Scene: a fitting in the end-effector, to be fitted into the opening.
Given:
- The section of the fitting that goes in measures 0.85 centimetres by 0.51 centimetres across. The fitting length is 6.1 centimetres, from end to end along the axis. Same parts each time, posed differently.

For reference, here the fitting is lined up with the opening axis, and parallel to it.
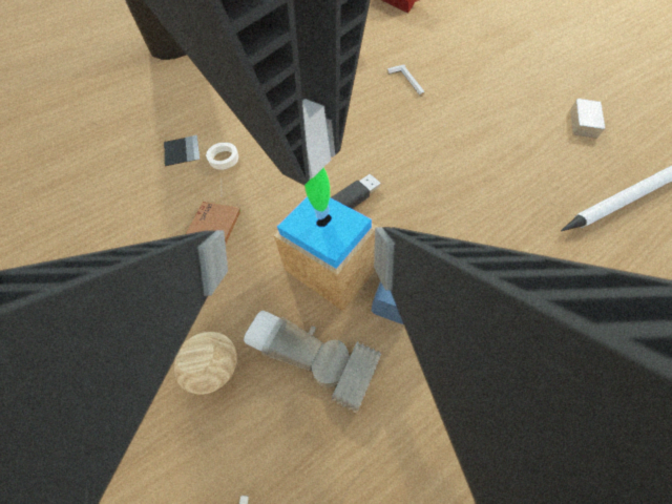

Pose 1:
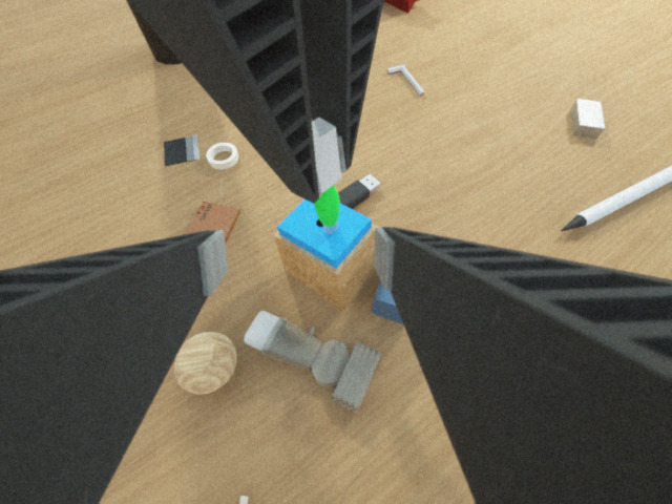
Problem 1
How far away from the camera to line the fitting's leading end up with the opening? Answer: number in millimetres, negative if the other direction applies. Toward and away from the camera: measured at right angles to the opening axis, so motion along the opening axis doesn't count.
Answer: 7.8
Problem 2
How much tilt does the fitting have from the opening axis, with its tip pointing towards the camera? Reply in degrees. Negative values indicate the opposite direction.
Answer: 1
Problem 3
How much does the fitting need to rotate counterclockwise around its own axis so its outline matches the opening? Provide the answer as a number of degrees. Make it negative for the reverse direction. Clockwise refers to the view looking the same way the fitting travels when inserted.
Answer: 10

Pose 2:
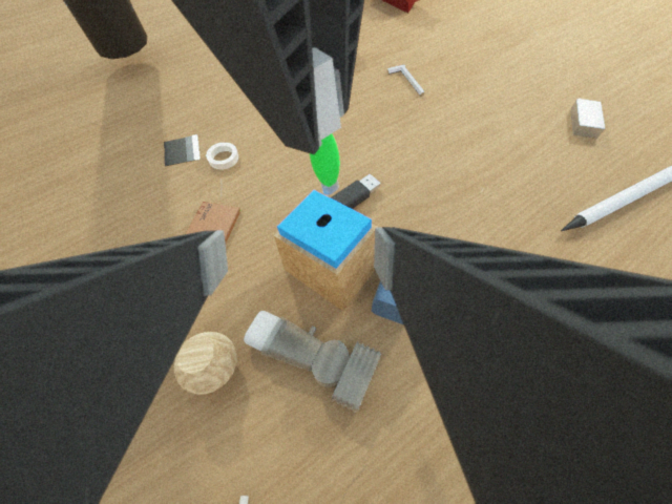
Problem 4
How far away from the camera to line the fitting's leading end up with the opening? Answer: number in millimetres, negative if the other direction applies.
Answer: 4.9
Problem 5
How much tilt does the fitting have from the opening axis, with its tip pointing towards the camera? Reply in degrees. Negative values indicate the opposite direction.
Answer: -2
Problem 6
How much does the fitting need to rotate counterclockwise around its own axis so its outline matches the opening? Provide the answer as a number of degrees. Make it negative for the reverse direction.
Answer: 15

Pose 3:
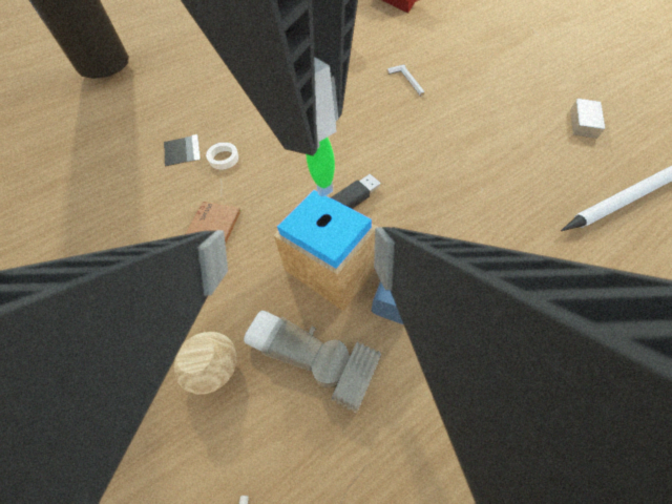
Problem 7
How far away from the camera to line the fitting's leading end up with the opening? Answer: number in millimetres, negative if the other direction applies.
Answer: -0.1
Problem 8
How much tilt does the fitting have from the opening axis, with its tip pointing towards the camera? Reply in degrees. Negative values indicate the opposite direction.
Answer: 0
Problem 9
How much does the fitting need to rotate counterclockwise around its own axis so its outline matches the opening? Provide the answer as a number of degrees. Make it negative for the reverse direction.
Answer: 15

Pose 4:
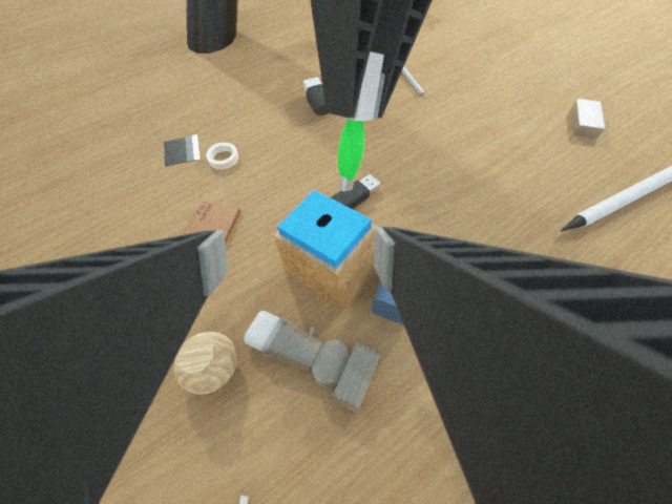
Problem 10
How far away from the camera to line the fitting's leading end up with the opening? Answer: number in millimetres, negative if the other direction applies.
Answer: -3.6
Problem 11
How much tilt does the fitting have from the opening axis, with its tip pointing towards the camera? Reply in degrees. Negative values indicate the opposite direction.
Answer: 27
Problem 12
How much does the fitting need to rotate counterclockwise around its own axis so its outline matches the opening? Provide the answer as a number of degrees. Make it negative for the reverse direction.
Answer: 4

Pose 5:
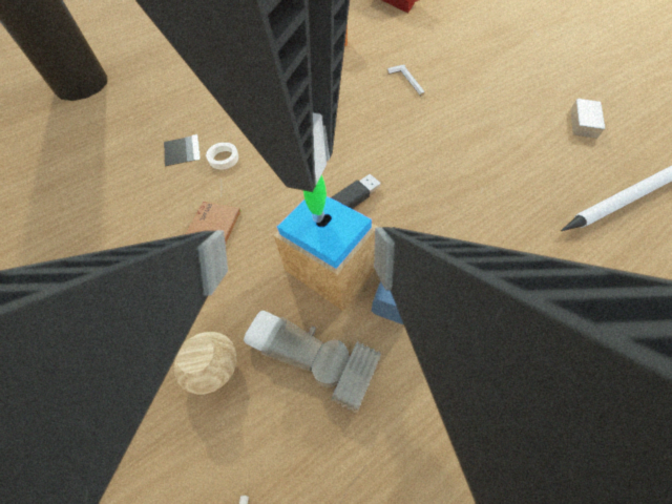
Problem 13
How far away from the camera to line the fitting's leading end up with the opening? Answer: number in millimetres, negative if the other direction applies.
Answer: -3.0
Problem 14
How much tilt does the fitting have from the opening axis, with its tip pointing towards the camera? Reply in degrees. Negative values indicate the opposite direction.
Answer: -2
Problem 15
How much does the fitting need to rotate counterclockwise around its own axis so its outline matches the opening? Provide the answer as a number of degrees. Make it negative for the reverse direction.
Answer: -18

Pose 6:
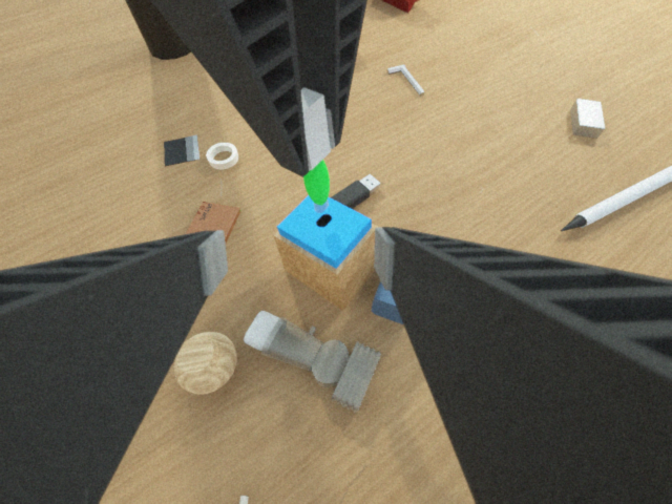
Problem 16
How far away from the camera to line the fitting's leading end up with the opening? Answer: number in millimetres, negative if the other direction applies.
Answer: -0.1
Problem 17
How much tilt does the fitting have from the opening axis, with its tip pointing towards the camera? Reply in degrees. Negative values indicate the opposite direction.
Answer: 0
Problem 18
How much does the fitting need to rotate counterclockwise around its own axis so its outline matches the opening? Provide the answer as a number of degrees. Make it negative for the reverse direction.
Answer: 0

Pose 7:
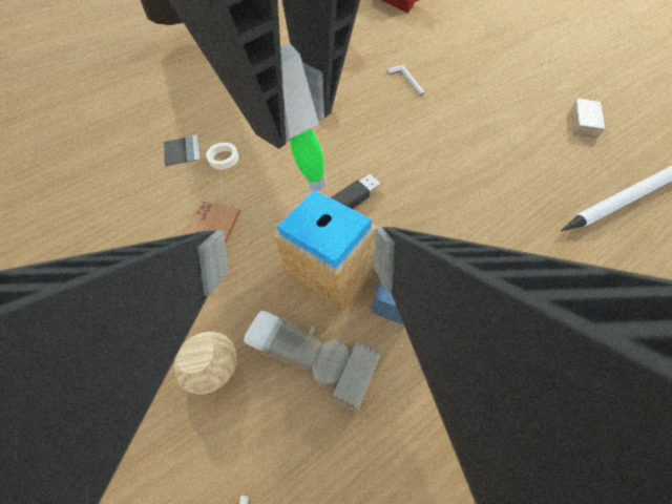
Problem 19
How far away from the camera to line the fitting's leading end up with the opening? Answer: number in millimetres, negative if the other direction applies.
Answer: 2.1
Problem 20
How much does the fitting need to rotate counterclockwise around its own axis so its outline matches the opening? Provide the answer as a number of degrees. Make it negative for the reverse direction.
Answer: 26
